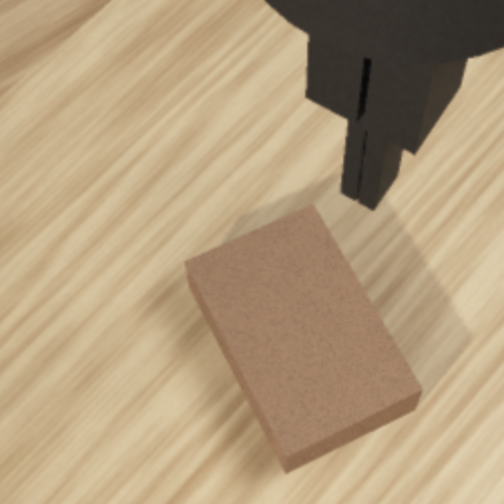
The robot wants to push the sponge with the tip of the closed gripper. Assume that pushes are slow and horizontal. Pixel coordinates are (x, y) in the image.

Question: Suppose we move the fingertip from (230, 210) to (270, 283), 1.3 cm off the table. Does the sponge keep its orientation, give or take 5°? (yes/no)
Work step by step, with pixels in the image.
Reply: In the image, it goes mostly down.
The center of mass is at (299, 335).
The push's line passes through the center of mass.
Pushing down, through the center of mass, slides it with almost no turn.
Answer: yes
